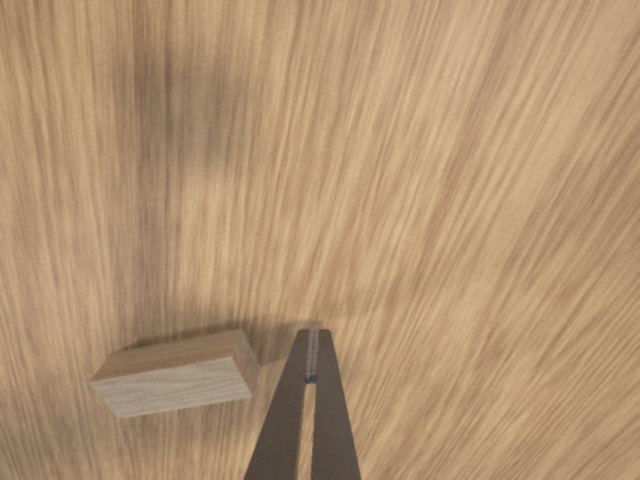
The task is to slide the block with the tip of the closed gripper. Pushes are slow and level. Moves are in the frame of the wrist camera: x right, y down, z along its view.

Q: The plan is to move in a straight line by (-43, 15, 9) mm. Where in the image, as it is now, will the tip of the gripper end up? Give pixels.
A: (224, 359)

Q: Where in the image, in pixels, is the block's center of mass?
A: (178, 374)

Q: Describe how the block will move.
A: It slides along with almost no turn.
